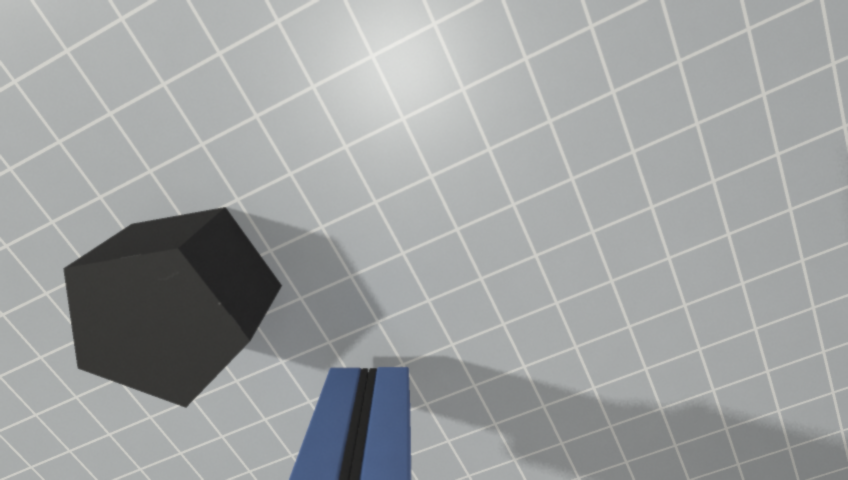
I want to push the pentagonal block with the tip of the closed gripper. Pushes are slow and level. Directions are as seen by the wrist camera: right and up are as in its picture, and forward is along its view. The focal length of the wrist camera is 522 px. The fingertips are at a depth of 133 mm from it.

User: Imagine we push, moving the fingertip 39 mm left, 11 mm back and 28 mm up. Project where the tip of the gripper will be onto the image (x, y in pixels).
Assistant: (201, 281)

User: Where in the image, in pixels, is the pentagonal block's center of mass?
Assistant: (178, 300)

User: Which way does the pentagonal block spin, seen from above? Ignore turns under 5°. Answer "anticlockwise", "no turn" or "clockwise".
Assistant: anticlockwise
